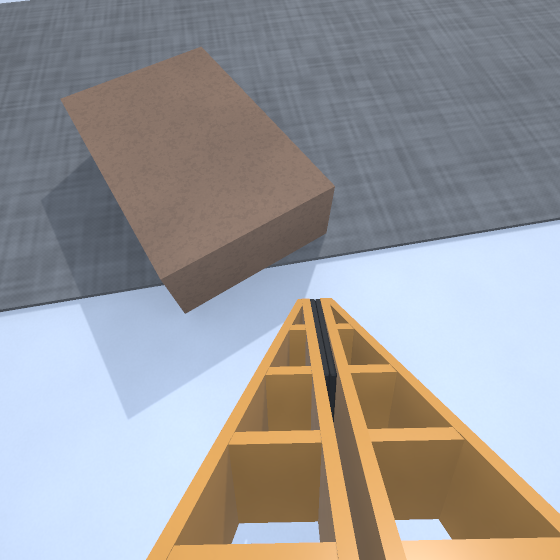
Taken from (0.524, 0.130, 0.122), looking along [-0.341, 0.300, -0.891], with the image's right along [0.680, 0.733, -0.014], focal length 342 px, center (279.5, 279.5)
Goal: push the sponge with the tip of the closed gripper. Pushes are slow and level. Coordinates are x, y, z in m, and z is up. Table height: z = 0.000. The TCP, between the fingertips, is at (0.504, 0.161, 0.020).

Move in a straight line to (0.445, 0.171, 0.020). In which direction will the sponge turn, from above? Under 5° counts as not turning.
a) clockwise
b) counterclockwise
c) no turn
c

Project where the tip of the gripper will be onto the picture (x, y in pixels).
(222, 199)

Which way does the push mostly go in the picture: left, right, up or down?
up

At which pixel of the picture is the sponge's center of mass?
(194, 166)
